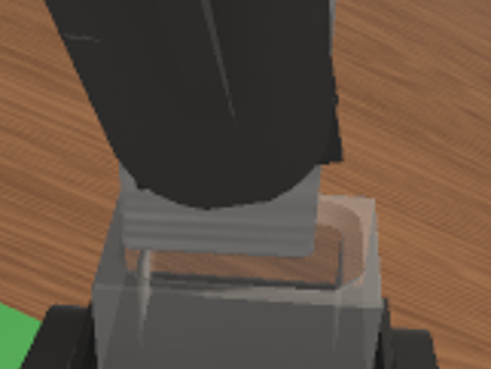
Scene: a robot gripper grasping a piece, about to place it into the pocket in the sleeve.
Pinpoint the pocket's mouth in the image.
[242, 237]

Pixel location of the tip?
[219, 231]

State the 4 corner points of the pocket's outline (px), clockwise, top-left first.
[149, 199], [343, 212], [345, 280], [132, 265]

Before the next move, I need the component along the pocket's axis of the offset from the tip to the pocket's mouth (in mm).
2.9

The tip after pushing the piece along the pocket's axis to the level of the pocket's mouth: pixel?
[219, 252]

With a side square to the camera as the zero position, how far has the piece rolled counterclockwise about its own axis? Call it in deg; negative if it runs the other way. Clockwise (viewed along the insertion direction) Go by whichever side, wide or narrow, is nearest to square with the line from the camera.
-2.4

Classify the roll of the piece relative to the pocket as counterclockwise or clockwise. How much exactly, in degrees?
1.5° counterclockwise

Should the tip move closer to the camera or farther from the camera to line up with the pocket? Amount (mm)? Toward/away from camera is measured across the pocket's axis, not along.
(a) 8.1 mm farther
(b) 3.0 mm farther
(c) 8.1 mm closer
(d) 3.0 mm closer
b

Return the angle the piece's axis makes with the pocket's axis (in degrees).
0.4
